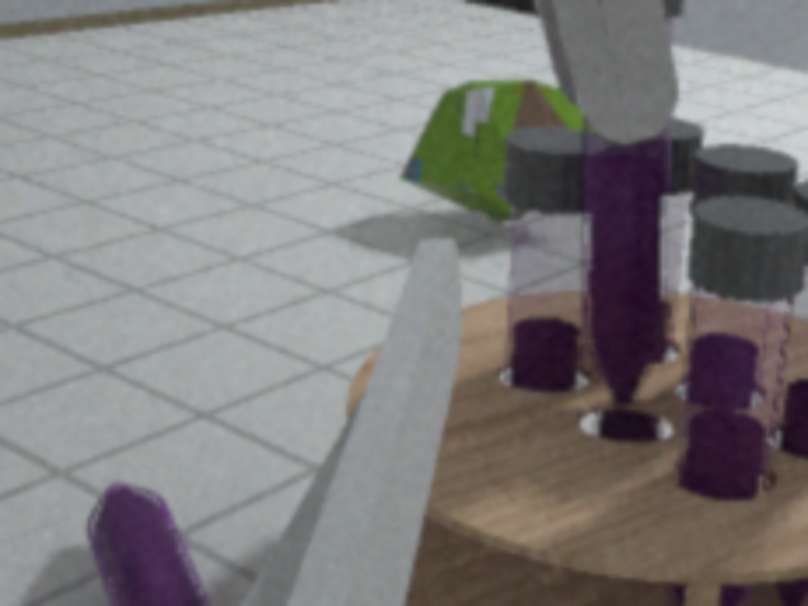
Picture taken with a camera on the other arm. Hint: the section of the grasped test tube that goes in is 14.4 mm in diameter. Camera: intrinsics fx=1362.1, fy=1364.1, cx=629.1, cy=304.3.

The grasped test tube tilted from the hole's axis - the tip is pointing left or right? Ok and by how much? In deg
4 degrees right

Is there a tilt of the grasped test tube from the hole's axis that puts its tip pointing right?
Yes

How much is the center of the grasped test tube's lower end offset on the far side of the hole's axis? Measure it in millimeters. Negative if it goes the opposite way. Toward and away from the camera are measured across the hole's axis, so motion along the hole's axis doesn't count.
+5

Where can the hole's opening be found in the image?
(627, 419)

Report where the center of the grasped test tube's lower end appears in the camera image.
(623, 405)

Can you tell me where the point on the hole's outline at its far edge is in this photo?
(628, 399)

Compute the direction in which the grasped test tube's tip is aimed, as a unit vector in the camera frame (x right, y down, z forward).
[-0.01, 0.94, 0.35]

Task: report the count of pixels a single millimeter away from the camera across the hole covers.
2.6

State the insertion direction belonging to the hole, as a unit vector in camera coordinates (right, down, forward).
[-0.08, 0.93, 0.36]

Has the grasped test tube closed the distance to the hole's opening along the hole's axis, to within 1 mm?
Yes

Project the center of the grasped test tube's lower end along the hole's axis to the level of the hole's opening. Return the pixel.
(623, 407)

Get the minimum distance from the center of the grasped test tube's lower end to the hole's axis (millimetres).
5
